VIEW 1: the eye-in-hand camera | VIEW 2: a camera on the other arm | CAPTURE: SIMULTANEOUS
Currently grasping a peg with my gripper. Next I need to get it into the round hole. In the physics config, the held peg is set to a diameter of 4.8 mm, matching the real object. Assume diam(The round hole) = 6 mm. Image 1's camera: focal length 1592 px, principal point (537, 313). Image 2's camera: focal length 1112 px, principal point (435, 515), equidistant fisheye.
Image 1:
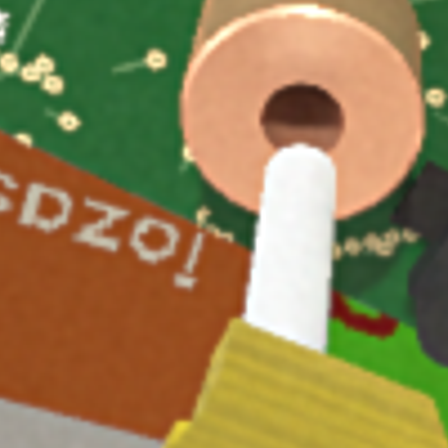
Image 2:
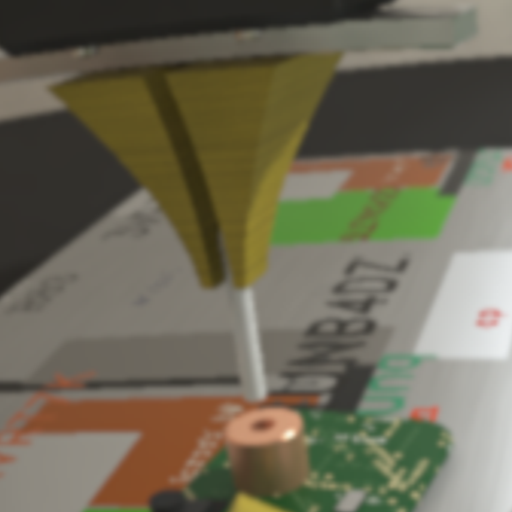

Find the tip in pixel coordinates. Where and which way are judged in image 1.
(301, 177)
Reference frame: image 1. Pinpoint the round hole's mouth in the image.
(302, 121)
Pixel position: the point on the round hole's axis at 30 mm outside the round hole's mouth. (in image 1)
(278, 365)
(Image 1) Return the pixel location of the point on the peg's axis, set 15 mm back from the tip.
(289, 294)
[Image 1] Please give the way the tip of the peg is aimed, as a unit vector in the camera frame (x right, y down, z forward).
[-0.07, -0.54, 0.84]
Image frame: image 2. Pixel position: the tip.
(254, 396)
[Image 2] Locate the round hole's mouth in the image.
(262, 425)
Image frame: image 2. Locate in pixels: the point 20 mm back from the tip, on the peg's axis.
(242, 310)
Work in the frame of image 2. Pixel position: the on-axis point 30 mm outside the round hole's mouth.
(241, 298)
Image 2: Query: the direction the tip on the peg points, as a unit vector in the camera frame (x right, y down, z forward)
[0.07, 0.85, 0.52]
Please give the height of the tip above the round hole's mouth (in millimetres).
7 mm
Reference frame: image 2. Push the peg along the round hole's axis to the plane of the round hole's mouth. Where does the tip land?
(260, 426)
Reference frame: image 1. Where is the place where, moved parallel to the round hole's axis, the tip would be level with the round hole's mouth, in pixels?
(306, 129)
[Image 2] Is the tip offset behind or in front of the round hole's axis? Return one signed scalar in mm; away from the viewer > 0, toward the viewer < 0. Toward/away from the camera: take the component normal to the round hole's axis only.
0
